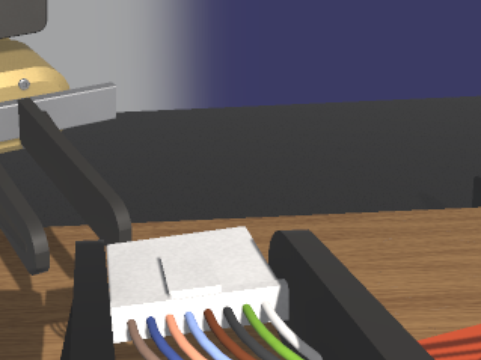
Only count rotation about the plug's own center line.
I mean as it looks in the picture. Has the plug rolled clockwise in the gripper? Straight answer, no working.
no

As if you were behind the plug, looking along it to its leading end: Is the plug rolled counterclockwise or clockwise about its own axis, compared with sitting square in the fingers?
counterclockwise

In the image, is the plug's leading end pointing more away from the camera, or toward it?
away
